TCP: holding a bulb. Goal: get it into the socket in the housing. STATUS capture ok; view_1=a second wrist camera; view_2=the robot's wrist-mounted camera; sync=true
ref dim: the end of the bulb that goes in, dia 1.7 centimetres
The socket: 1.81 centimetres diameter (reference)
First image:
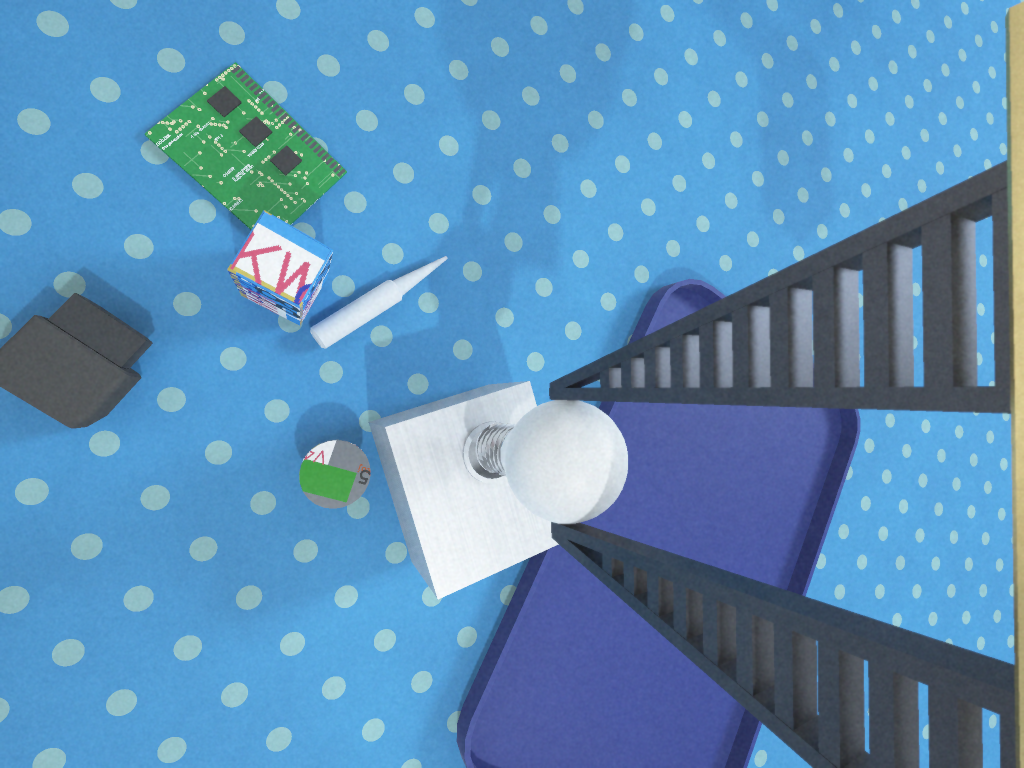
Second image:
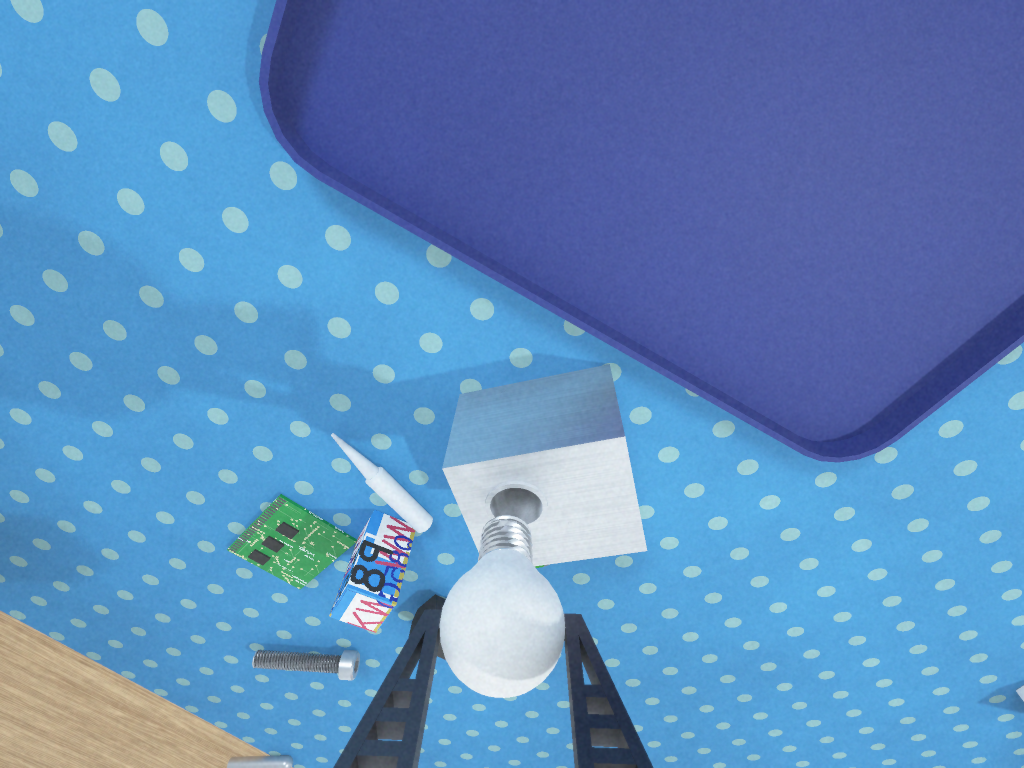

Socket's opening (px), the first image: (493, 452)
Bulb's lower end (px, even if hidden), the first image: (496, 447)
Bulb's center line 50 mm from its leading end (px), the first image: (597, 466)
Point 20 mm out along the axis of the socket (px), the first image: (515, 458)
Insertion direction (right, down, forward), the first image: [-0.37, 0.03, 0.93]
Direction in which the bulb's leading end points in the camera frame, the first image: [-0.52, 0.01, 0.85]
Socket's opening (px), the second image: (516, 507)
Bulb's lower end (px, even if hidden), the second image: (506, 535)
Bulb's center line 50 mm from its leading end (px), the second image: (500, 668)
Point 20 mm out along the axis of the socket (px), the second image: (513, 554)
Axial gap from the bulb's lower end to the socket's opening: 10.3 mm
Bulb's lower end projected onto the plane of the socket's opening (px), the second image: (508, 511)
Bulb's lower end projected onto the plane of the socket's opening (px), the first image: (486, 445)
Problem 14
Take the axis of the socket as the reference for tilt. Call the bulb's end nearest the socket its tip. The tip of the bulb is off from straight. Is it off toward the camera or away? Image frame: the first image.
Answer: toward
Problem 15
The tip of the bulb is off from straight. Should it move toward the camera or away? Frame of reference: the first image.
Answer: away
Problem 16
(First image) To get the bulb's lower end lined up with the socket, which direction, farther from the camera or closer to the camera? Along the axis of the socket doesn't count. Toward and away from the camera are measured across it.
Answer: Farther
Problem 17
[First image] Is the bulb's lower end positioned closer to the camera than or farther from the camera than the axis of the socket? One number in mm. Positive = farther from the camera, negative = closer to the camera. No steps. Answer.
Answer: -3.1
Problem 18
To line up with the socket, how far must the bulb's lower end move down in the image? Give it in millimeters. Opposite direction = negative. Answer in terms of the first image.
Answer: 1.9
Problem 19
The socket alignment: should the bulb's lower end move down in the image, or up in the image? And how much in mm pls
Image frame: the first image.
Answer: Down, 1.9 mm
